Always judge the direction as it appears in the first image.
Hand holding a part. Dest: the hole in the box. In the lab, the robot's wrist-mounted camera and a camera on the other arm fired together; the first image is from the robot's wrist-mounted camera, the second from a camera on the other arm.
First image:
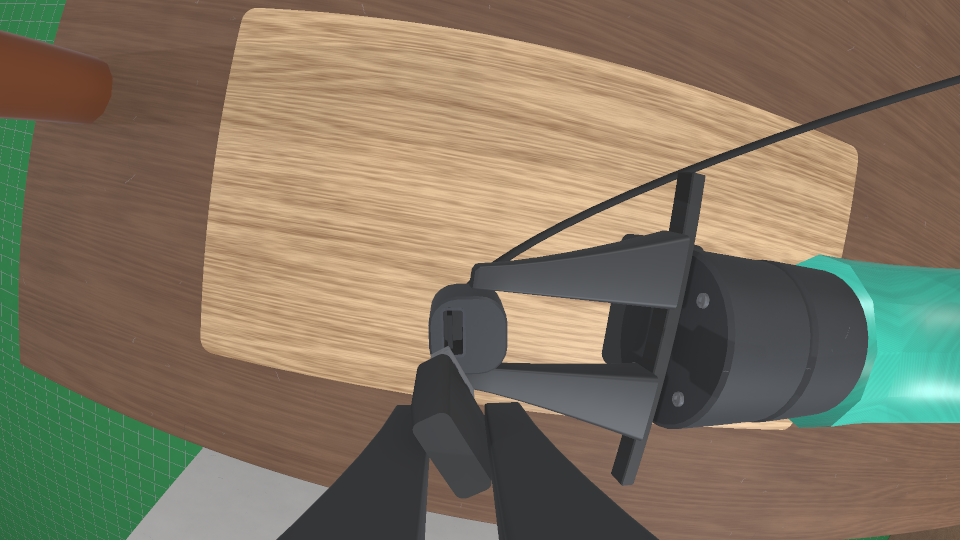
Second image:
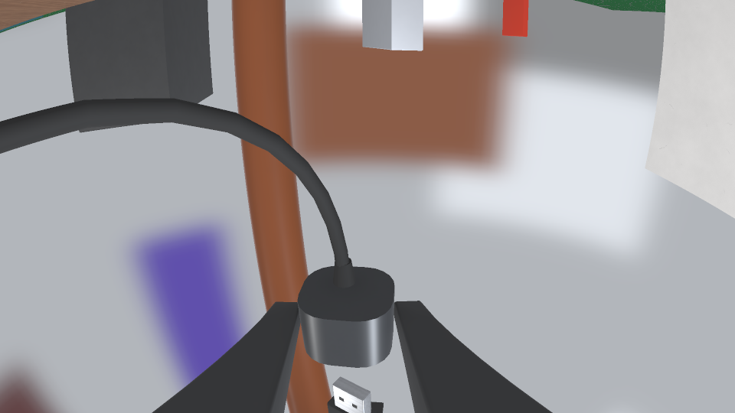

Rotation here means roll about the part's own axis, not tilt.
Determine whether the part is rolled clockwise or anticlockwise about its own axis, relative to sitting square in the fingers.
anticlockwise
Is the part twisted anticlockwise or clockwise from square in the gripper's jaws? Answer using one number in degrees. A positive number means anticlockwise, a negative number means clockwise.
27
